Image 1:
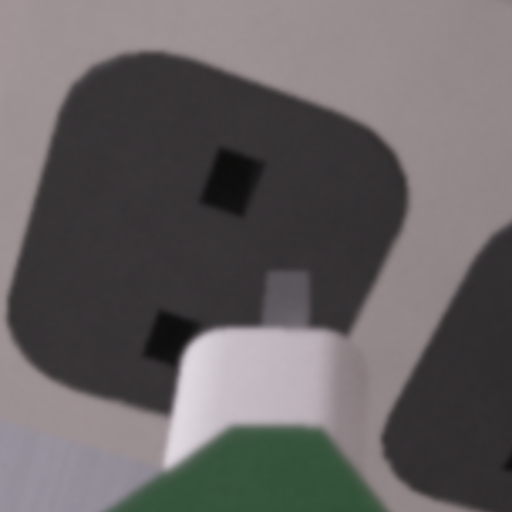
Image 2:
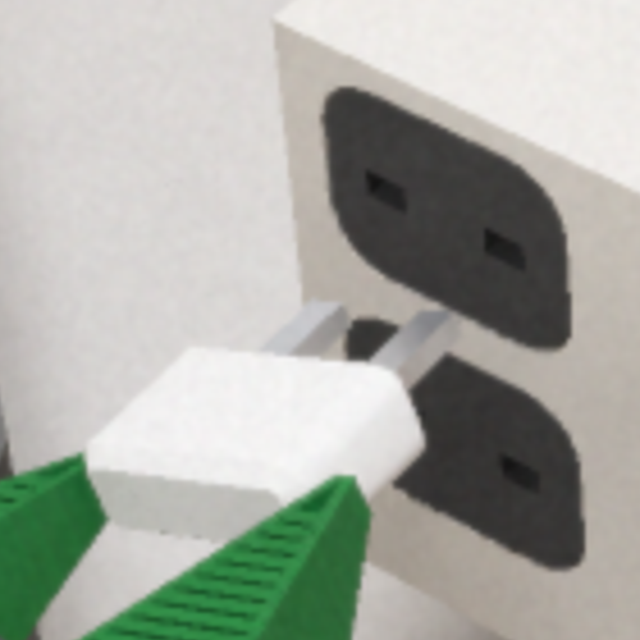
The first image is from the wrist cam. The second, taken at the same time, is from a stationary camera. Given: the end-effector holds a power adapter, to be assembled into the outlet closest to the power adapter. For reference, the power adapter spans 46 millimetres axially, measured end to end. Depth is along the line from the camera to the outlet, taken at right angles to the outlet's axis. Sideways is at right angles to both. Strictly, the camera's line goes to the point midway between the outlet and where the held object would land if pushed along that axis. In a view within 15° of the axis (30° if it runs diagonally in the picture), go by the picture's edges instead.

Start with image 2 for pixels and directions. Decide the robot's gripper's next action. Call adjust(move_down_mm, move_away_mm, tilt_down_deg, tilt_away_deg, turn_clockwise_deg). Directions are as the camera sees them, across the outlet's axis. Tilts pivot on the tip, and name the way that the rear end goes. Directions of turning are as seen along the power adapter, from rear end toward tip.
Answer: adjust(-4.9, -11.7, -3, 2, 21)
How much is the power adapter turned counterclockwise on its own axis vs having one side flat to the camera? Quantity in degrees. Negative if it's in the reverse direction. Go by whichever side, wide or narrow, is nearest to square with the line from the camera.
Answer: -33.9
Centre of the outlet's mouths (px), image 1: [200, 265]
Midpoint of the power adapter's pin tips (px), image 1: [292, 383]
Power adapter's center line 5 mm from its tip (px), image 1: [289, 414]
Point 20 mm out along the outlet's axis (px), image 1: [175, 388]
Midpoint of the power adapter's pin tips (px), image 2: [388, 315]
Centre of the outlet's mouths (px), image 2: [445, 220]
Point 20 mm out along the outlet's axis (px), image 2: [356, 297]
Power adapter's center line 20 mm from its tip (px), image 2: [305, 396]
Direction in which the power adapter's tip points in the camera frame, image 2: [0.57, -0.52, 0.63]
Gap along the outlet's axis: 10.4 mm
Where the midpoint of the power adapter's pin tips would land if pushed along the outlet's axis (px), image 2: [433, 275]
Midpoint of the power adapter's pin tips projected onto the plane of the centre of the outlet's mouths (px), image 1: [298, 321]
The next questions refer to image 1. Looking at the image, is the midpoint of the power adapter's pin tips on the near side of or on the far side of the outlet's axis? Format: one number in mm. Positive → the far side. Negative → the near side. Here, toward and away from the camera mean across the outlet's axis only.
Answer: 5.5
